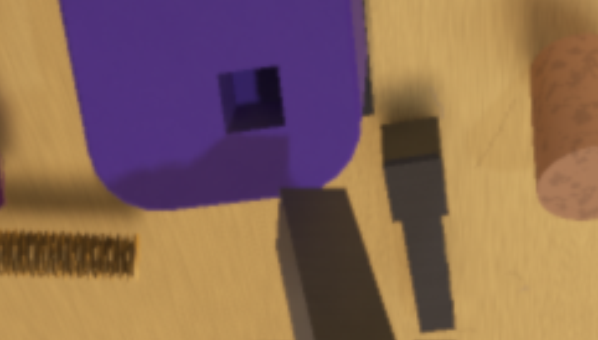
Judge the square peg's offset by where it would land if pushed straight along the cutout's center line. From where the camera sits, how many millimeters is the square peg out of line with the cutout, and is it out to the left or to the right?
12.3 mm, to the right
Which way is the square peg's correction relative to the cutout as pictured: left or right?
Left
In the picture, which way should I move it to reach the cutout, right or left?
left
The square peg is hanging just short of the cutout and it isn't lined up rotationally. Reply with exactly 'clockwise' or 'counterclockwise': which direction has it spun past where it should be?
clockwise
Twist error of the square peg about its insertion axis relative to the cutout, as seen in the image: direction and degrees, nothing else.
clockwise 10.6°
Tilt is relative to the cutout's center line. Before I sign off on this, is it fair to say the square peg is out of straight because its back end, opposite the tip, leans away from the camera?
Yes
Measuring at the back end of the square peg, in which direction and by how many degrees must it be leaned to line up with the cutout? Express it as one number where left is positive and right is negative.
+11.2°
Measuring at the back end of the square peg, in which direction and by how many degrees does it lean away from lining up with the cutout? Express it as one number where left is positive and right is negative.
-11.2°
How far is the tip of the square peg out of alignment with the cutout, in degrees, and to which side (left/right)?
11.2 degrees, left
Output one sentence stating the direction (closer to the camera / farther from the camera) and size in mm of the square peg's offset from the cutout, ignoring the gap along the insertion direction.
The square peg is 6.2 mm farther from the camera.
